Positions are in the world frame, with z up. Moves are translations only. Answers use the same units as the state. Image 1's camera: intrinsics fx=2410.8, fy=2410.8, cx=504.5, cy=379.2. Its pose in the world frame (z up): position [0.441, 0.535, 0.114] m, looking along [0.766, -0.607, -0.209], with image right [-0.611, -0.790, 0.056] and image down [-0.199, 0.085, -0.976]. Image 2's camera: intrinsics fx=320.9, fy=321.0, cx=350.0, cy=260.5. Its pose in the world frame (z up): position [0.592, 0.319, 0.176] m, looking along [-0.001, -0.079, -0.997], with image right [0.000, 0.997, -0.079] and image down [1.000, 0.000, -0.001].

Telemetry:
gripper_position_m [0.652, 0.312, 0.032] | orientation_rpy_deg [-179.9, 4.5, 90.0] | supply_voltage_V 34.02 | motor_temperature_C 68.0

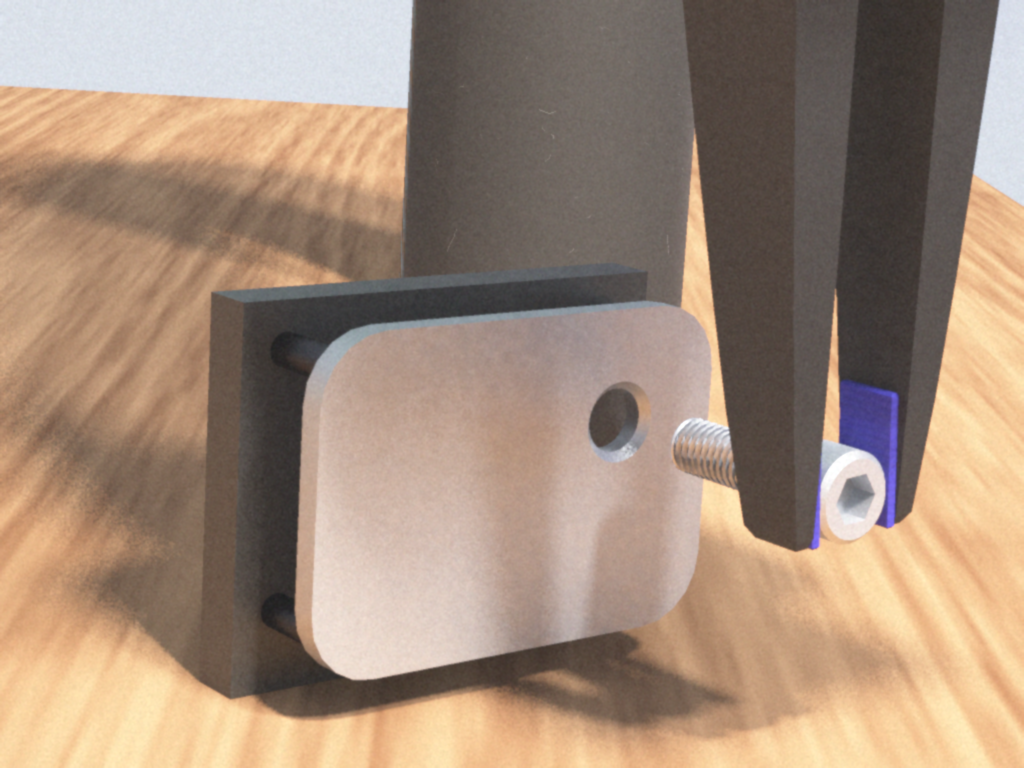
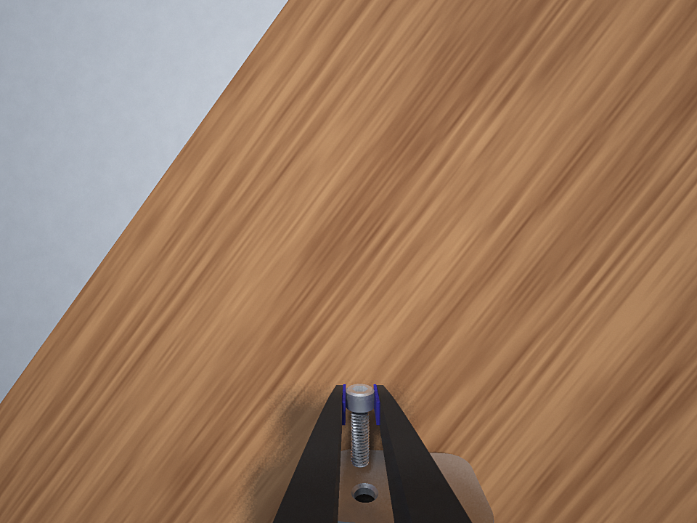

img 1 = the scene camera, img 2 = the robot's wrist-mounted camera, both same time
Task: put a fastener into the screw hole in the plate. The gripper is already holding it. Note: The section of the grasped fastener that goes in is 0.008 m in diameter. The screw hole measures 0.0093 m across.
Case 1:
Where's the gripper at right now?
[0.652, 0.312, 0.032]

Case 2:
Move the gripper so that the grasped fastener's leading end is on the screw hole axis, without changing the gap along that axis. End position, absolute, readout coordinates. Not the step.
[0.652, 0.314, 0.033]
